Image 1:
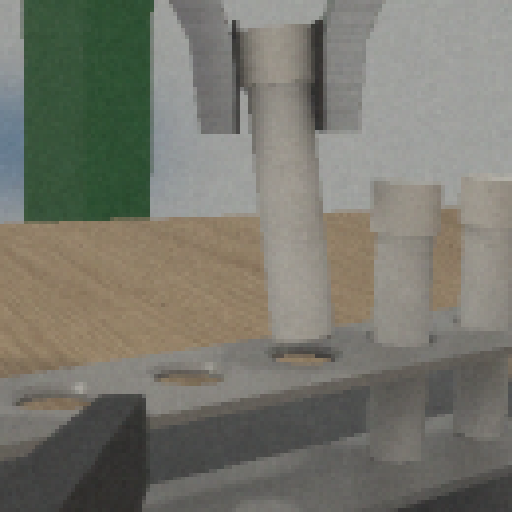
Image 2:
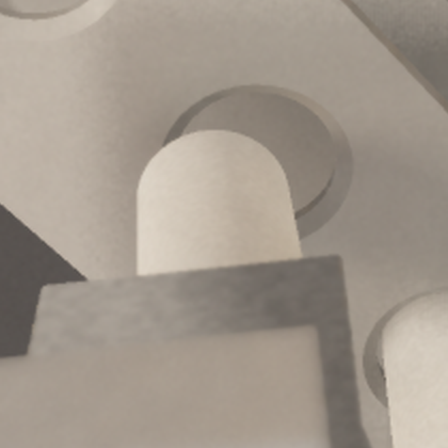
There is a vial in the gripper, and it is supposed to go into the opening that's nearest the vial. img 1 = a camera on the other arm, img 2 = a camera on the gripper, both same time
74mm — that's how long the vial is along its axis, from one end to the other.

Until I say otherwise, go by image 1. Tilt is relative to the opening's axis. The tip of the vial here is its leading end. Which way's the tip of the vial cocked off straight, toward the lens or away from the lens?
Toward
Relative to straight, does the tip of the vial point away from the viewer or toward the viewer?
toward
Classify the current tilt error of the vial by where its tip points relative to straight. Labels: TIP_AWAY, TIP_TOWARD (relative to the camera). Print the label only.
TIP_TOWARD
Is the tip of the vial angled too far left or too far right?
Too far right
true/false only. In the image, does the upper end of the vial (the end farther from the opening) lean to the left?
true
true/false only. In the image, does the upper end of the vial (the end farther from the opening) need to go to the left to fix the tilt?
false
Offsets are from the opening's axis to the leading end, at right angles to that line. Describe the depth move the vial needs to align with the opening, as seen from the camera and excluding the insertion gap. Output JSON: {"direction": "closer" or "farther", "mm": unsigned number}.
{"direction": "farther", "mm": 4.4}
